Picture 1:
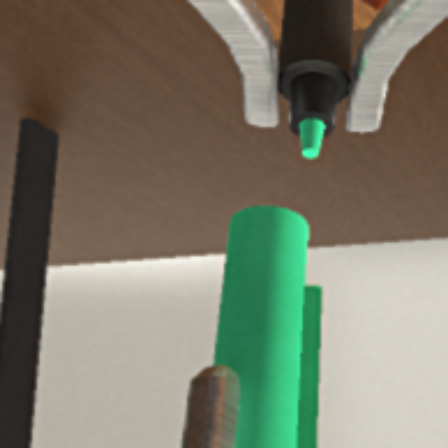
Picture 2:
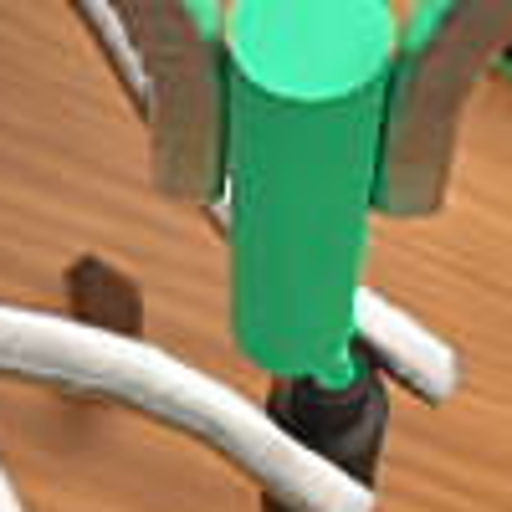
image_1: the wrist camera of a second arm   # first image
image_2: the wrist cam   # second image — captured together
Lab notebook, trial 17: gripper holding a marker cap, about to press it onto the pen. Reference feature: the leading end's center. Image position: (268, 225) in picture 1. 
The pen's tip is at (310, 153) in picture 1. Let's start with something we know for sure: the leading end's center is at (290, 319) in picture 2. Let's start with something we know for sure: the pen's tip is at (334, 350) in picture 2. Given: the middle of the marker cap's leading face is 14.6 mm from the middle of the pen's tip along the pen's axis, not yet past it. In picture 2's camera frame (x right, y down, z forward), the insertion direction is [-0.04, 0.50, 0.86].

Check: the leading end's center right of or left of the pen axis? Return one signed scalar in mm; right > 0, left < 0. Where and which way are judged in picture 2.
-4

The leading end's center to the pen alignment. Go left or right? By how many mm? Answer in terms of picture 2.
right, 4 mm

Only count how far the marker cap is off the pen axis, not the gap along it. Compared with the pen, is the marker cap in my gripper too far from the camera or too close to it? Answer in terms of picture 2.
It's too close to the camera.

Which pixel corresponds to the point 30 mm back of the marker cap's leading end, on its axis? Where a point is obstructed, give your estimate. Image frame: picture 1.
(251, 438)

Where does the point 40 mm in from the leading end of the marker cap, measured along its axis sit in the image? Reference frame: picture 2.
(305, 90)

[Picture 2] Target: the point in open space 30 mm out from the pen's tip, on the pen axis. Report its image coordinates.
(353, 210)

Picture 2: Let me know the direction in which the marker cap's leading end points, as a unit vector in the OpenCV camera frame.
[-0.04, 0.51, 0.86]

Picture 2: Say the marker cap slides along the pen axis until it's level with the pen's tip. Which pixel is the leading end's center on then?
(285, 380)

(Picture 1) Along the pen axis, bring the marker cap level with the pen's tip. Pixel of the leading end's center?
(276, 143)

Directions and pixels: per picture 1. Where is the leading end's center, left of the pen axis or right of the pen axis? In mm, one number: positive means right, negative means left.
-5

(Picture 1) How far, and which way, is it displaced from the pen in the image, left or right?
5 mm left
